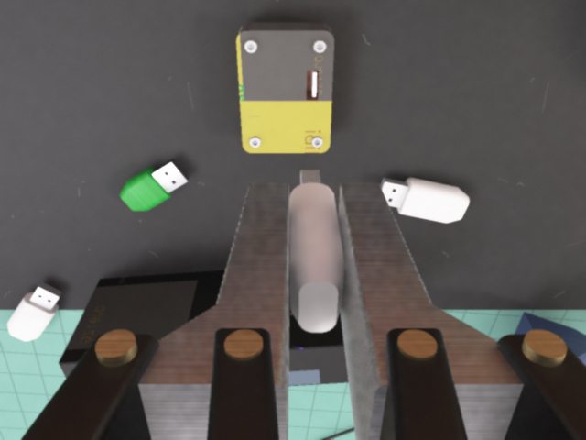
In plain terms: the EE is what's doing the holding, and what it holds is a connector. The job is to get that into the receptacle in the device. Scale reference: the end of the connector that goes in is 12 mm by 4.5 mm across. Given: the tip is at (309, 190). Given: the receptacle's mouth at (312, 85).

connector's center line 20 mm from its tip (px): (312, 236)
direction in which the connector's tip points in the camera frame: [-0.01, -0.55, 0.84]
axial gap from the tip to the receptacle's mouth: 86.2 mm
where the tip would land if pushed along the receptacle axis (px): (302, 82)

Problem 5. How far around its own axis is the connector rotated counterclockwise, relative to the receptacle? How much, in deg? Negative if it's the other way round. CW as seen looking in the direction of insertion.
0

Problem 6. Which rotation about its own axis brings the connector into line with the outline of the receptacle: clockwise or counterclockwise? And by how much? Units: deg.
0°

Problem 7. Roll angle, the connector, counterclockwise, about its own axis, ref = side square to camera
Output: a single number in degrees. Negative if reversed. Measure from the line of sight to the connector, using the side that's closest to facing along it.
-5

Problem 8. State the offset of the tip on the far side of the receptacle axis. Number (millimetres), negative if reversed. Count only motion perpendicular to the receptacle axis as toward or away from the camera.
-1.6

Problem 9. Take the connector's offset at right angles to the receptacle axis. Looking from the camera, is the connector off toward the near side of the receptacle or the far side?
Near side

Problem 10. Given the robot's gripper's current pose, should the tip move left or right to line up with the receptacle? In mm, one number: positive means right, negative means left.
4.0

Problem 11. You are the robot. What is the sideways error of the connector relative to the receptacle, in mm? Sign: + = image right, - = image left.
-4.0 mm
